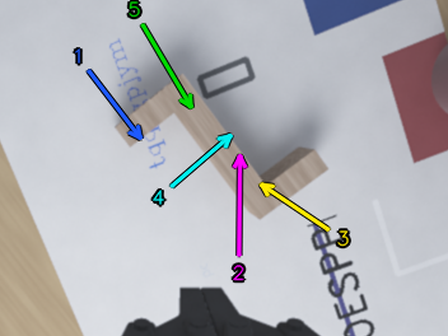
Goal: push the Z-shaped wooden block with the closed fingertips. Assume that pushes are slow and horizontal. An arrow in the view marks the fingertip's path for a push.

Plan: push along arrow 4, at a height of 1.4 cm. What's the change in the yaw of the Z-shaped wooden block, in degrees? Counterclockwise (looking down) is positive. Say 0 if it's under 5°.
0
